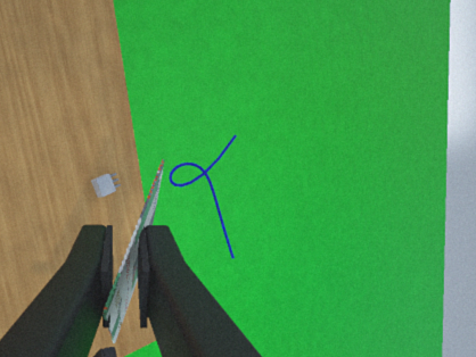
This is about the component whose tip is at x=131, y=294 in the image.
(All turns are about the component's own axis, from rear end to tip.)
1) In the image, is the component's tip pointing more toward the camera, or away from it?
away
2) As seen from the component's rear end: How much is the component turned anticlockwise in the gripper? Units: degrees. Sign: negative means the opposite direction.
-20
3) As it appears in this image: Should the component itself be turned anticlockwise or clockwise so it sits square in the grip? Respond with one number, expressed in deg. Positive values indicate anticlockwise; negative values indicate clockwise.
20
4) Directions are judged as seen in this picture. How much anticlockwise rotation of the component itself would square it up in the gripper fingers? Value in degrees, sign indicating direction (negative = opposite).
20
